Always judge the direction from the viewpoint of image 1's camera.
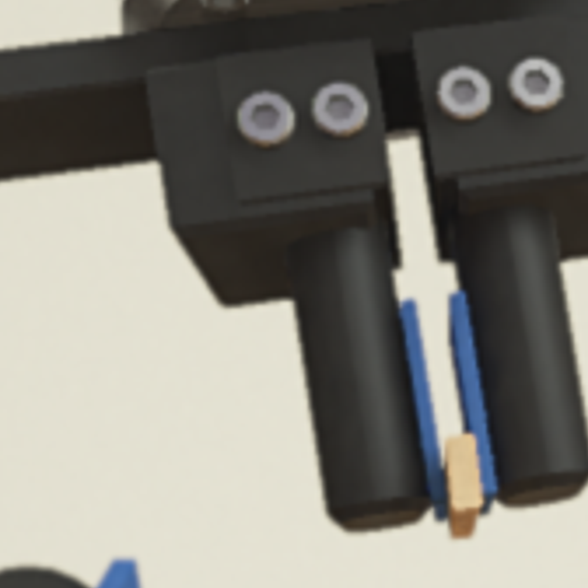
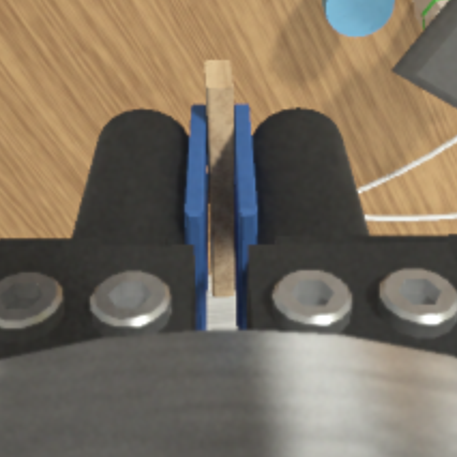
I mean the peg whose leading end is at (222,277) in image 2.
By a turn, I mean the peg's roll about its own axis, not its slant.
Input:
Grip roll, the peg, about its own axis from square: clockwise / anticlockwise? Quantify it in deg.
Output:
Clockwise, 2 deg
